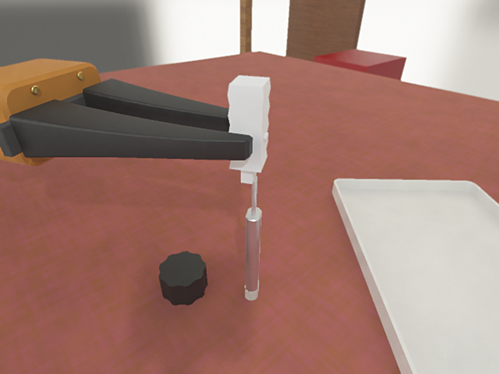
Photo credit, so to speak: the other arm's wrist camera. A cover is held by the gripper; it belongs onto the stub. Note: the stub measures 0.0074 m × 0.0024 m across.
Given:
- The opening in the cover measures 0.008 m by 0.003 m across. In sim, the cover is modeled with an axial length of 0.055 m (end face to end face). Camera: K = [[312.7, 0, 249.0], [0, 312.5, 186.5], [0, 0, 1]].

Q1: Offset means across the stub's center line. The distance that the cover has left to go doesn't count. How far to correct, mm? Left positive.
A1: -3 mm
